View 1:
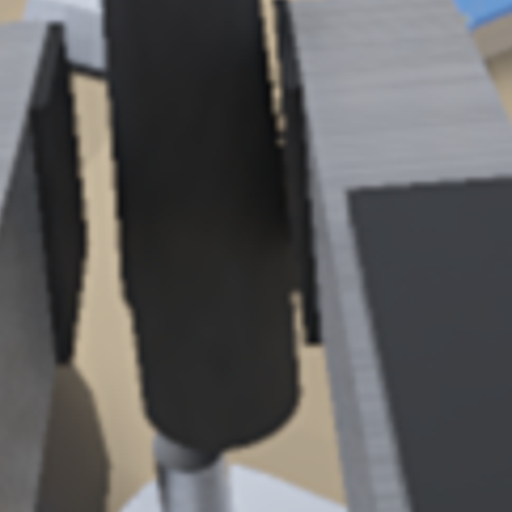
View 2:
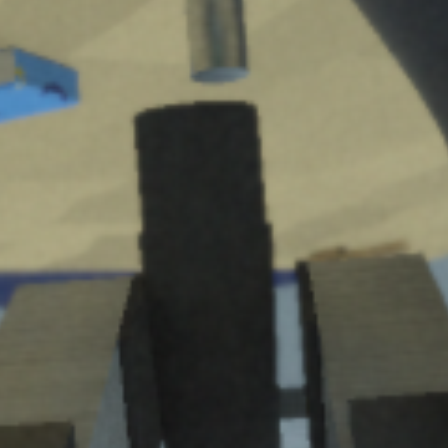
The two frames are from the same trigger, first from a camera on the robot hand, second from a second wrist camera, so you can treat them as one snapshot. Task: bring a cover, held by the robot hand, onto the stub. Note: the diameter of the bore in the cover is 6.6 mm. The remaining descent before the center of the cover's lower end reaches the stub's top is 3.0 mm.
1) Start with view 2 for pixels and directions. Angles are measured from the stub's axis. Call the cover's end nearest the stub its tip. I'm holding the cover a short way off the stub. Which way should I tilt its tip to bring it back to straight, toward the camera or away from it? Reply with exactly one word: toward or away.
away
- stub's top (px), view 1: (189, 443)
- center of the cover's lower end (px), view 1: (221, 398)
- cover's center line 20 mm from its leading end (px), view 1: (201, 199)
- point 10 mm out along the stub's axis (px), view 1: (179, 358)
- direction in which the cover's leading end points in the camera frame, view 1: [0.09, 0.86, 0.50]
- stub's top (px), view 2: (220, 75)
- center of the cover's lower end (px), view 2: (195, 110)
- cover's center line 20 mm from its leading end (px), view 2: (211, 302)
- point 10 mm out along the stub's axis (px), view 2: (227, 170)
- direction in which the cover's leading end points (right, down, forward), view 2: [-0.08, -0.99, 0.07]
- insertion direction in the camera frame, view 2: [-0.08, -0.98, 0.17]
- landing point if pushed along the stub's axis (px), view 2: (193, 82)
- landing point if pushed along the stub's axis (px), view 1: (224, 422)
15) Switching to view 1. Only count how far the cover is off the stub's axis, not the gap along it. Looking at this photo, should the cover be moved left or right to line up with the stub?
It should be moved left.
